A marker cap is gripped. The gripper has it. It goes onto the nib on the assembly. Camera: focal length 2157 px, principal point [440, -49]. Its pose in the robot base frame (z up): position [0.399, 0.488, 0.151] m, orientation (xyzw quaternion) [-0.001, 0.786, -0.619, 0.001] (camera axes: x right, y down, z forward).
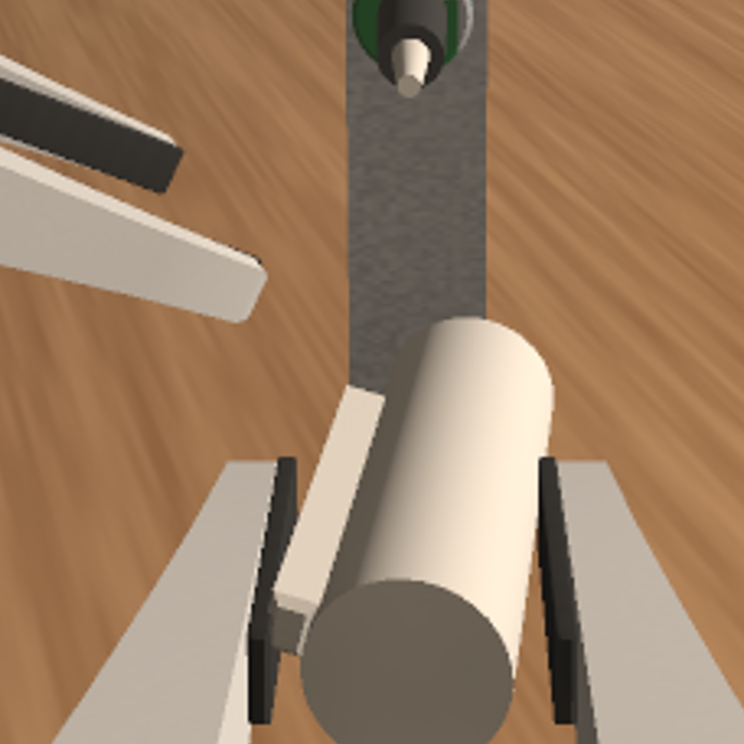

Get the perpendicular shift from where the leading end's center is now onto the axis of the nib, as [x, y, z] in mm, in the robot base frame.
[5.0, 0.0, -0.7]
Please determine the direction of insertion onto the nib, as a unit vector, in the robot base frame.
[0.00, -1.00, 0.00]
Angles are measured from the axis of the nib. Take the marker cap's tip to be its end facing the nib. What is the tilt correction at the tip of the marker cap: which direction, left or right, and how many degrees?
Left, 6°
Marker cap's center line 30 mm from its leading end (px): [413, 643]
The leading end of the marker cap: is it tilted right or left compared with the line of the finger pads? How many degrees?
Right, 6 degrees
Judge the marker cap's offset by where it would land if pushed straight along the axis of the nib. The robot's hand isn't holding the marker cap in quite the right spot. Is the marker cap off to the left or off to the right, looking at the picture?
It's off to the right.
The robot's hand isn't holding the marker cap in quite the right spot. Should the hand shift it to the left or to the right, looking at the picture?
It should shift it to the left.
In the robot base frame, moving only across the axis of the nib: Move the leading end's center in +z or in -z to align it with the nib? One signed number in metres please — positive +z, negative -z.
-0.0007
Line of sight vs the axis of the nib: 17 degrees
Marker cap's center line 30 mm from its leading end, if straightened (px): [478, 645]
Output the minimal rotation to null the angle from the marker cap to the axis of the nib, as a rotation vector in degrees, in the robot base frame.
[0, 0, 6]
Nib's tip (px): [409, 86]
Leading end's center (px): [470, 393]
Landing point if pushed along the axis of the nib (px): [460, 78]
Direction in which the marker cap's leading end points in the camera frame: [0.11, -0.23, 0.97]
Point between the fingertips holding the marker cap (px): [417, 496]
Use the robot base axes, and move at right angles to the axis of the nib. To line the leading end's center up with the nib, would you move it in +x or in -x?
+x
